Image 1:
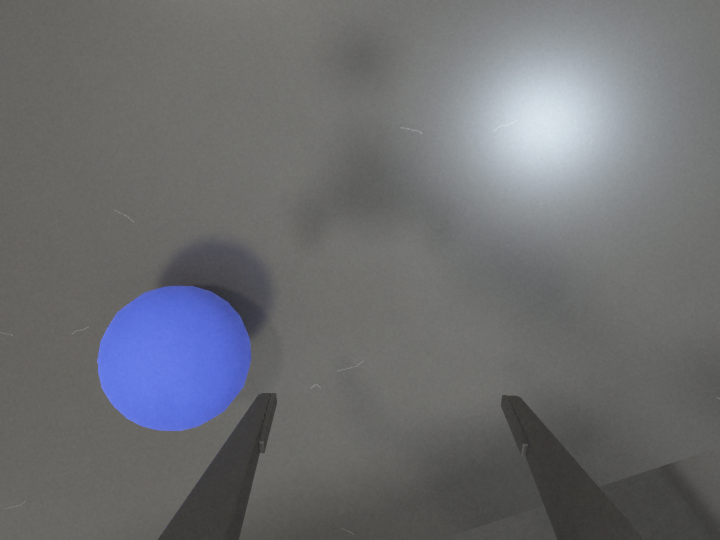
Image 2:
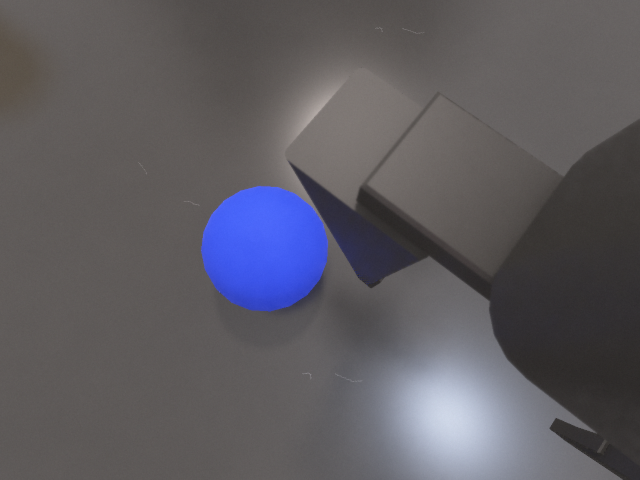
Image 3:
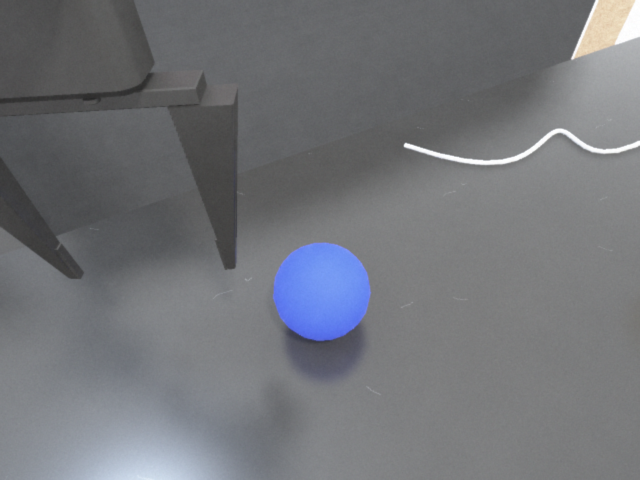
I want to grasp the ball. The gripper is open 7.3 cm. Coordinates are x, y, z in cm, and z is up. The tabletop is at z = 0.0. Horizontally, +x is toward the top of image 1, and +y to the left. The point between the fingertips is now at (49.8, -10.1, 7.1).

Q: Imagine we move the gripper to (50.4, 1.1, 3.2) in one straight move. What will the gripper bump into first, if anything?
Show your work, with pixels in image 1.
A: Path of the gripper's tip: (389, 398) to (100, 321)
Height above the table: 7.1 cm to 3.2 cm
After 4.8 cm, a finger hits the ball at (153, 367).
Answer: The ball

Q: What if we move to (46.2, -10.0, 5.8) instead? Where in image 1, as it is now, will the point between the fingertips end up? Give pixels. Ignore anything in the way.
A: (381, 451)

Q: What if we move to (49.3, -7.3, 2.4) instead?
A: (316, 336)

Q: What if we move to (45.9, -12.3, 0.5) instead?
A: (425, 376)

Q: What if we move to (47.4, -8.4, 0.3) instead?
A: (344, 348)

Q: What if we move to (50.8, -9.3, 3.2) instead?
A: (364, 313)

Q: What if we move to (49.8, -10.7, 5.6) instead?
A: (404, 371)

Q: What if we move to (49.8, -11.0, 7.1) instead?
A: (418, 398)

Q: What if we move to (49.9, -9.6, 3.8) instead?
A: (371, 339)
